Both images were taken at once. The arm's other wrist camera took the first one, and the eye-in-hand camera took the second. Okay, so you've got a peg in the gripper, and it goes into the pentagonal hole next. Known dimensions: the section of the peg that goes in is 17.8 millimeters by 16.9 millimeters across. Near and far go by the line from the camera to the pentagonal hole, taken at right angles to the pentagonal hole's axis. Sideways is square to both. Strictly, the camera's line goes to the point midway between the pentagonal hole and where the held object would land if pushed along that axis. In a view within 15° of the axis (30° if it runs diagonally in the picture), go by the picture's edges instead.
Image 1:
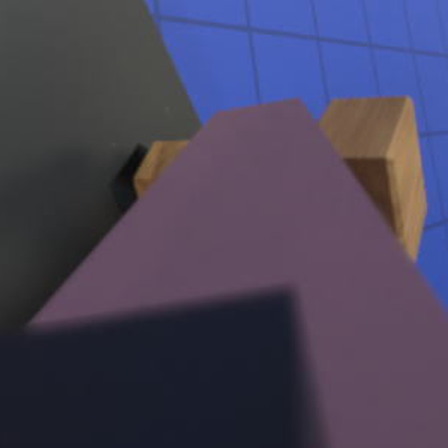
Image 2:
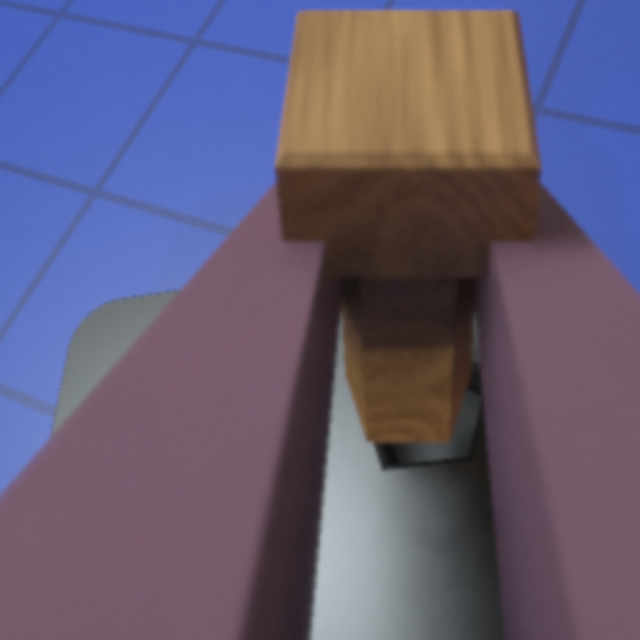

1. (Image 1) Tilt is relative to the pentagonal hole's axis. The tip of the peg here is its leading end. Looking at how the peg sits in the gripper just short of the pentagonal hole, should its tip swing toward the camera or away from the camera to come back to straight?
Its tip should swing 17° away from the camera.

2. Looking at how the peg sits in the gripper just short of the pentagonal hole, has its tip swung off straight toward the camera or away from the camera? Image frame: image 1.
Its tip has swung 17° toward the camera.

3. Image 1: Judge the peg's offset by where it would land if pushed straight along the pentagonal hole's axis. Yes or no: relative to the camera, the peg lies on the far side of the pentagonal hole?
No

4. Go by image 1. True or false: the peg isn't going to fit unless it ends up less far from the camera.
False

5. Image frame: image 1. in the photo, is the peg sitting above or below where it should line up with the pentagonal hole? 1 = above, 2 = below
1

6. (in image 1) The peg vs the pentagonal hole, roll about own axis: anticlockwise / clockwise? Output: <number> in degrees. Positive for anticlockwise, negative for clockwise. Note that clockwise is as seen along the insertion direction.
0
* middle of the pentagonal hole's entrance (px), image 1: (147, 189)
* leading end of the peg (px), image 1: (153, 183)
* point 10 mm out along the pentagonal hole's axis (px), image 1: (176, 185)
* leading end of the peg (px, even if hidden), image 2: (408, 398)
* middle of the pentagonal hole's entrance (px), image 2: (424, 403)
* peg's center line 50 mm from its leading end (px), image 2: (408, 130)
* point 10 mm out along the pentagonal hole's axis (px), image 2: (407, 374)
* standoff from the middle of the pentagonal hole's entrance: 3.4 mm
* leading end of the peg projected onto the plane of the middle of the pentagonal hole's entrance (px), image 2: (414, 407)
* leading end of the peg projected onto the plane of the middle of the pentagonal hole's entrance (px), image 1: (143, 184)
